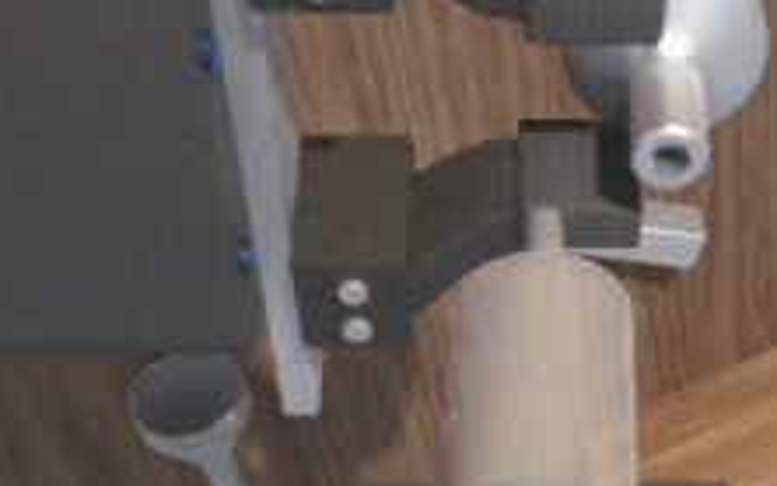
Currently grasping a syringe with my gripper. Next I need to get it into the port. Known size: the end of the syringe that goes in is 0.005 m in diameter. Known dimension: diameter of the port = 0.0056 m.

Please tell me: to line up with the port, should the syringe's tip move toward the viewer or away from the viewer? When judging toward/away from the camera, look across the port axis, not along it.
away

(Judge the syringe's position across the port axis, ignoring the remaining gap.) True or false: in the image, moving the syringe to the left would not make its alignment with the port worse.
False
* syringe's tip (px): (544, 220)
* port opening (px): (670, 161)
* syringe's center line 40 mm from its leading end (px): (540, 471)
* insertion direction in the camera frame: [-0.01, -0.84, 0.55]
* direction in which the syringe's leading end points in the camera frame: [-0.01, -0.84, 0.55]
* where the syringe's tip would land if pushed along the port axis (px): (546, 155)
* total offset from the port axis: 16 mm
